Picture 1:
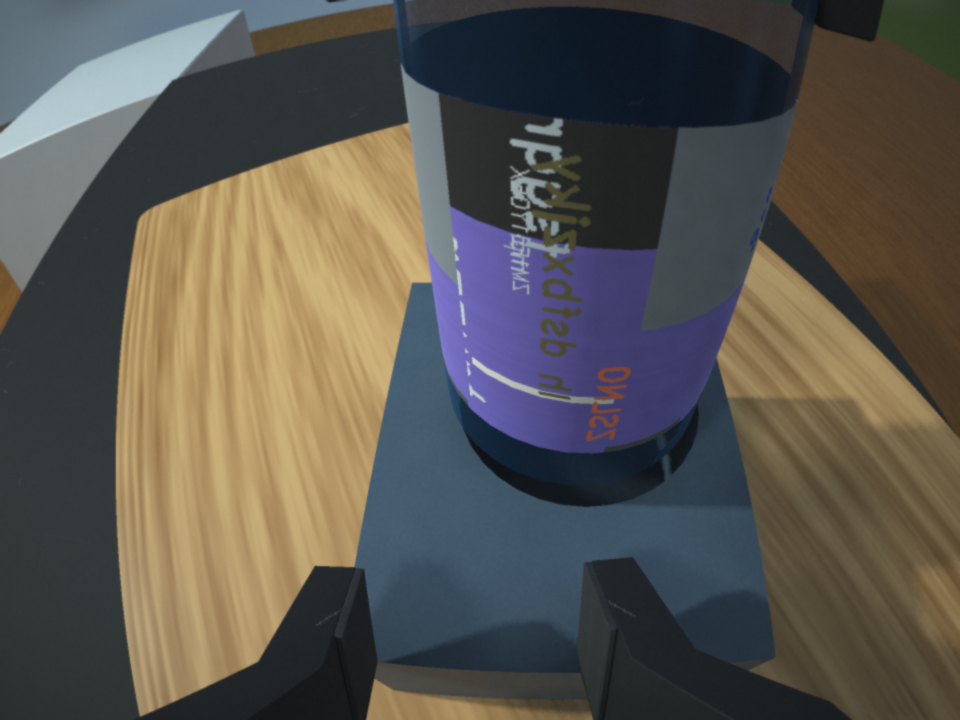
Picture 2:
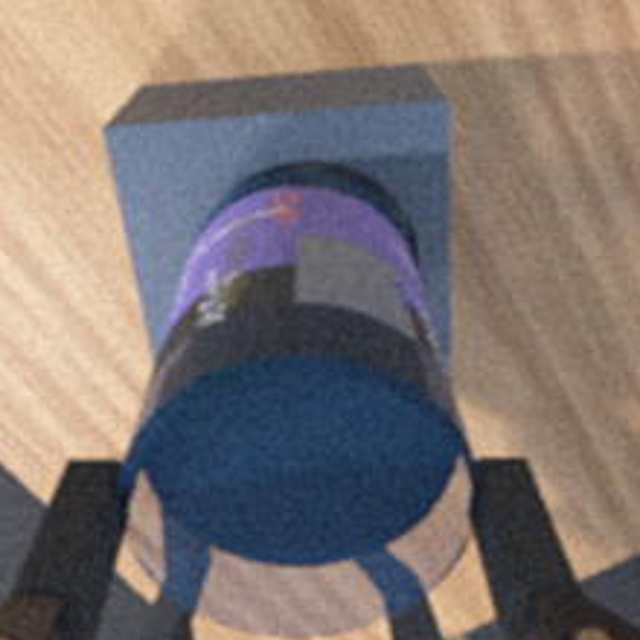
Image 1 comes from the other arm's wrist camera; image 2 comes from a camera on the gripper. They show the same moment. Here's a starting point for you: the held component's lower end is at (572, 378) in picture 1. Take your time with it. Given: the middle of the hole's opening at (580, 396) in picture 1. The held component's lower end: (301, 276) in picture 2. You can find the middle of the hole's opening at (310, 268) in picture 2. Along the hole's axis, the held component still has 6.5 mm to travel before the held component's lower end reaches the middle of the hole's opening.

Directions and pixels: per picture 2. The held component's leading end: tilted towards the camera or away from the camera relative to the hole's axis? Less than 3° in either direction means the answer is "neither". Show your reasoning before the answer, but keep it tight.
If it were straight, the held component would be seen about 24° from end-on
It's seen about 24° from end-on
Its back end leans 24 - 24 = 0°
So: neither
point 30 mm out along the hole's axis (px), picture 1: (592, 312)
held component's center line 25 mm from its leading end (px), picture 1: (581, 305)
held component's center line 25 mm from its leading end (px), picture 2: (301, 316)
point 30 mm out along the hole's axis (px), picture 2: (311, 314)
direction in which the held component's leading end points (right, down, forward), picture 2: [-0.05, -0.48, 0.87]
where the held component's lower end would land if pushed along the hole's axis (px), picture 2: (302, 267)
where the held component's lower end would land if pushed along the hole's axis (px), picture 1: (570, 394)
